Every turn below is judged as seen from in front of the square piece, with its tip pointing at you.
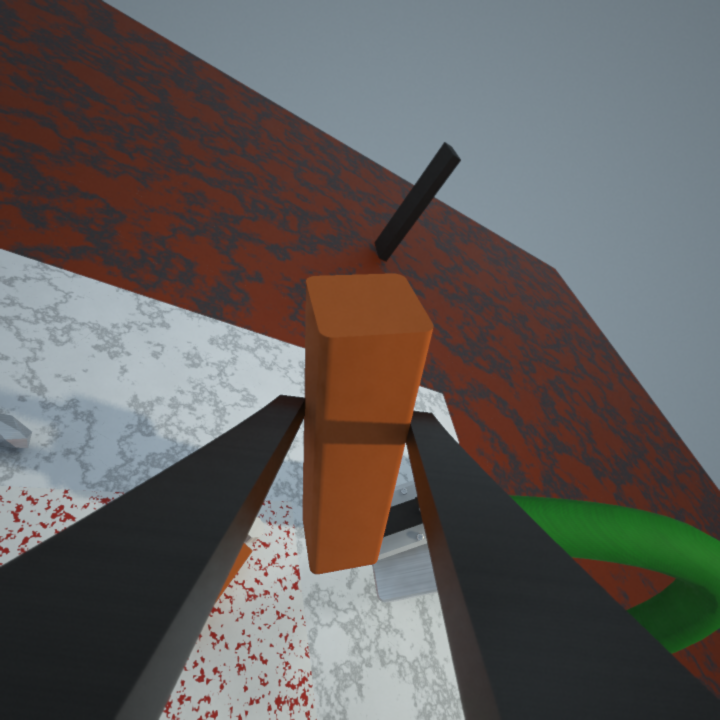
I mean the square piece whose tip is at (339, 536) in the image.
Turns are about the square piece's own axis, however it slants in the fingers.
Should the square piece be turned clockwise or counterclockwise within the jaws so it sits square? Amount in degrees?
Counterclockwise, 17°
